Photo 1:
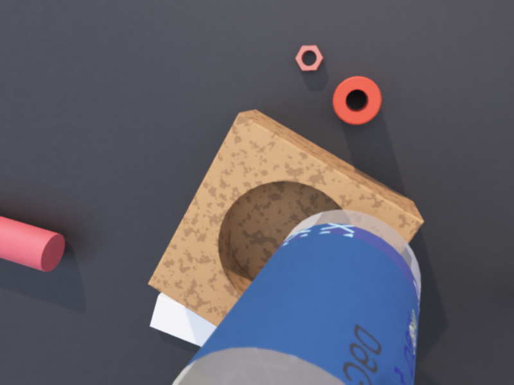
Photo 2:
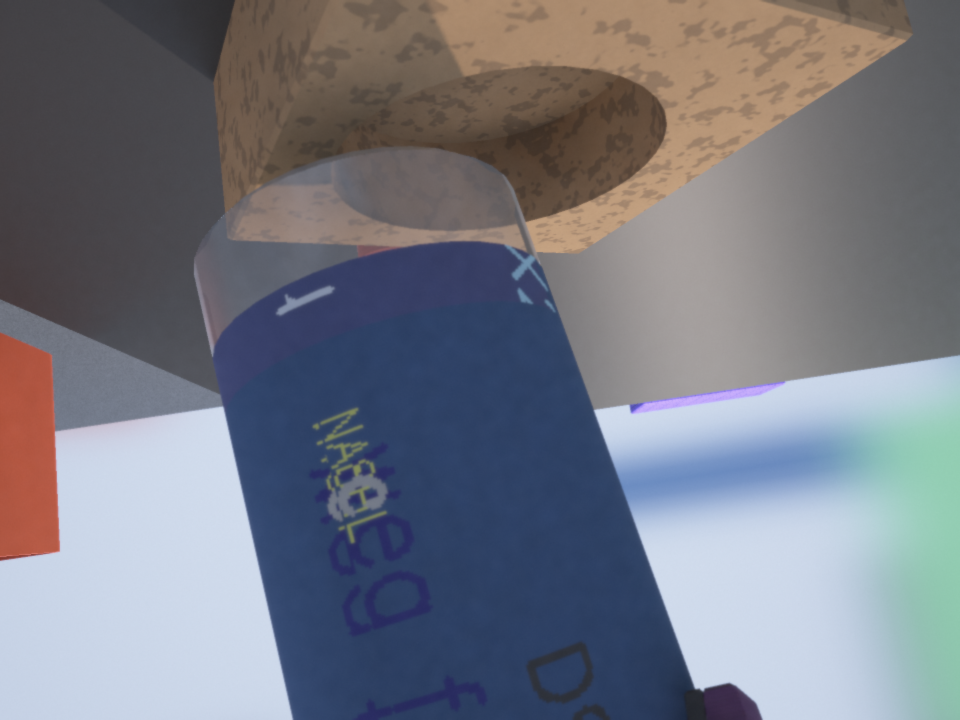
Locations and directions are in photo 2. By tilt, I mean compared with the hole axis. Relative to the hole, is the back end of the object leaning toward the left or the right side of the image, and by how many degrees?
Toward the right side, 9 degrees
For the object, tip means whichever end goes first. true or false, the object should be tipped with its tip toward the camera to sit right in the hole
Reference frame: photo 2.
true
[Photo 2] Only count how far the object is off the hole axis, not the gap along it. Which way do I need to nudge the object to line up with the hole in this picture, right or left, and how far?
Right, 23.9 mm
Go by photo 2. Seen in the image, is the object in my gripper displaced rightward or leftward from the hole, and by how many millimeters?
Leftward, 23.9 mm
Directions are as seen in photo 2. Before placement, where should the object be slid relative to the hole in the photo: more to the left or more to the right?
It should be slid more to the right.
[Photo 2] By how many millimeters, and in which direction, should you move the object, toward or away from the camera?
3.1 mm away from the camera
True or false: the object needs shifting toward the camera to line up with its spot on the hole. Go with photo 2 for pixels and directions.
False
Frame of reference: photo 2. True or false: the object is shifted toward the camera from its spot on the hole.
True
